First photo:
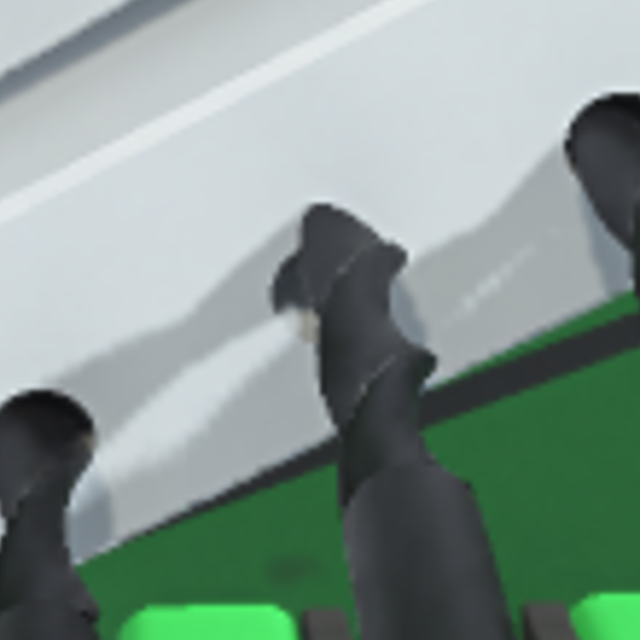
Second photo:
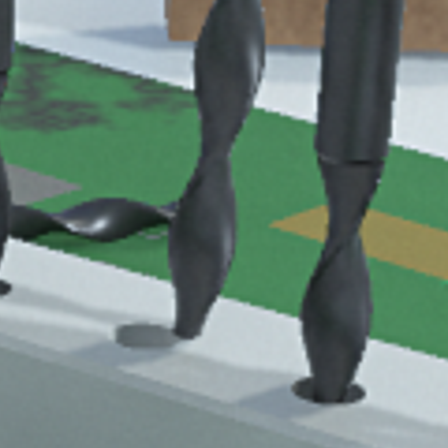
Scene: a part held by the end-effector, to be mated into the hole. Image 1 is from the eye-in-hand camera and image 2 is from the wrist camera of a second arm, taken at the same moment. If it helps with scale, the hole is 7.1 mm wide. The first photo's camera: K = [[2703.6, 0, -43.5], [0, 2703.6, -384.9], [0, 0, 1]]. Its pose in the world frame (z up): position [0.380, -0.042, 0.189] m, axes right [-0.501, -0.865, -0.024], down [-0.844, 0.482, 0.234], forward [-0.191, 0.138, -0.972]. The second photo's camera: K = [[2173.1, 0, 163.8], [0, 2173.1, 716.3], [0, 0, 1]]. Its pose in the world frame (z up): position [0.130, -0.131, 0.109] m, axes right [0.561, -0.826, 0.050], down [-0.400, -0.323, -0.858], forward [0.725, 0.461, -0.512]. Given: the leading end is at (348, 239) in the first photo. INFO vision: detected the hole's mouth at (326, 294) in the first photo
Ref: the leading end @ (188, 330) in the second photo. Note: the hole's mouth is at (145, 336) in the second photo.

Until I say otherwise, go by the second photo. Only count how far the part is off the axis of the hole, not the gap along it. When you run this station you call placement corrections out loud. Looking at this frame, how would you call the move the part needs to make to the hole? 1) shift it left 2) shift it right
1

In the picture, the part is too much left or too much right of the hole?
Too much right

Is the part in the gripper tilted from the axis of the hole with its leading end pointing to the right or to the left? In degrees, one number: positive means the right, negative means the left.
-5

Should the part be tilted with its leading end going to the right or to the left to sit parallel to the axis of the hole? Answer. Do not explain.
Right

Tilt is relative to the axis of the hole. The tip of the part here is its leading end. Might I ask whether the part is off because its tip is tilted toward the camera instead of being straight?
Yes
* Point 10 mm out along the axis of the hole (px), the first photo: (344, 373)
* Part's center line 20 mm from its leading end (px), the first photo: (375, 360)
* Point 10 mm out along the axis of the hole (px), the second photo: (150, 238)
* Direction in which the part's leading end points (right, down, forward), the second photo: [-0.14, 0.89, 0.43]
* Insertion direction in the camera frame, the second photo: [-0.05, 0.86, 0.51]
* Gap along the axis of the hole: 0.5 mm
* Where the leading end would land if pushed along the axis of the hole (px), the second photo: (187, 335)
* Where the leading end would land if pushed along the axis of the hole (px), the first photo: (347, 235)

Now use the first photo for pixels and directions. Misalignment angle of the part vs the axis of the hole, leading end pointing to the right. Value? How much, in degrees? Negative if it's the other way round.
1
